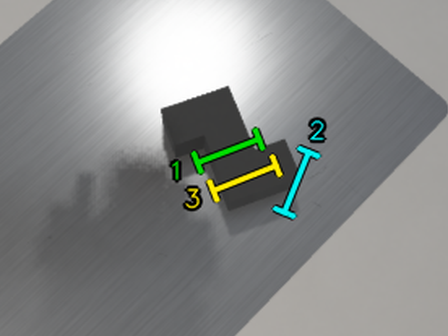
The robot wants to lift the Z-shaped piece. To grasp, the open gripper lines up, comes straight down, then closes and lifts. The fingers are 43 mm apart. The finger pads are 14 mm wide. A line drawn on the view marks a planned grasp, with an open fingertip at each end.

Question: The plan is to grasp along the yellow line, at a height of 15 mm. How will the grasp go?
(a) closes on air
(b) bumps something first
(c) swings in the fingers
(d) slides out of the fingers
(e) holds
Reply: b
